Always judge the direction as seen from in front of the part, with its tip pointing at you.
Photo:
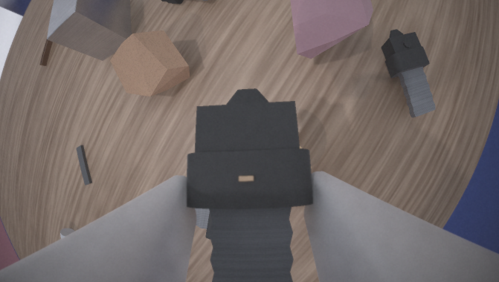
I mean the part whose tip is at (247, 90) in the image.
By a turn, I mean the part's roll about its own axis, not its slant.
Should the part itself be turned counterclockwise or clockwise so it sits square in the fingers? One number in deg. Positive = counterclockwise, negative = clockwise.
4.0
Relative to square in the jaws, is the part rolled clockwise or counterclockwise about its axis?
clockwise
